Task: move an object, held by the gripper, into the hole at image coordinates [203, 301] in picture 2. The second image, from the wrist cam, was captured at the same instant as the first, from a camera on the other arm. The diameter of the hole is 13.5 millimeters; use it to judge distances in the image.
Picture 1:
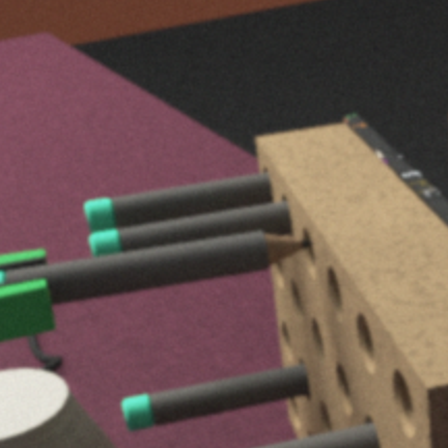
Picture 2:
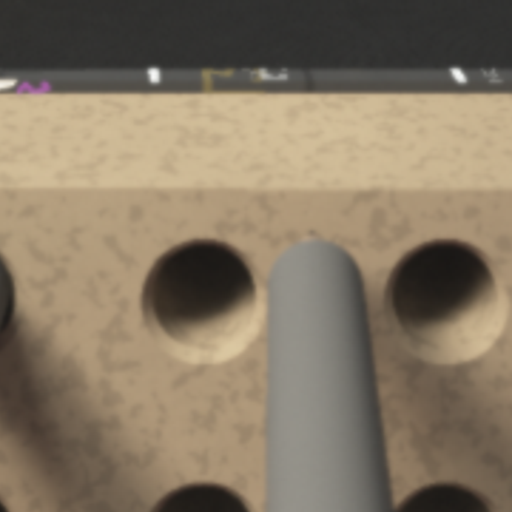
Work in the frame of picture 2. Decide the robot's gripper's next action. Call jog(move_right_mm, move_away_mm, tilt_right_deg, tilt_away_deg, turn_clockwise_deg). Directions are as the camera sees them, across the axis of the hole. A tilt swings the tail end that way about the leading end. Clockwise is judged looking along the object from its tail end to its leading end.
jog(-13.7, 9.3, 0, 1, 0)
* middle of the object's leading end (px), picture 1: [312, 242]
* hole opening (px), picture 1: [309, 253]
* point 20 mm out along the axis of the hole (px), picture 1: [245, 264]
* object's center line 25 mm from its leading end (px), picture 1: [227, 256]
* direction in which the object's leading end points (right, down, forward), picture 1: [0.96, -0.17, 0.20]
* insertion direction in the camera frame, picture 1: [0.96, -0.18, 0.20]
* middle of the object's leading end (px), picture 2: [312, 235]
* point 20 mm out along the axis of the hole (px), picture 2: [196, 389]
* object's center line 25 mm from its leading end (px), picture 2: [318, 335]
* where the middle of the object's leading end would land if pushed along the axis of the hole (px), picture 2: [311, 230]
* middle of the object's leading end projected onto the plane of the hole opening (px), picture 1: [317, 242]
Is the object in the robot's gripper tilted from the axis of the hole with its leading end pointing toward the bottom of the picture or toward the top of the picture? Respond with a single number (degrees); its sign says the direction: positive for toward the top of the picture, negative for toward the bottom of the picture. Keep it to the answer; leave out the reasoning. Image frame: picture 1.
-1
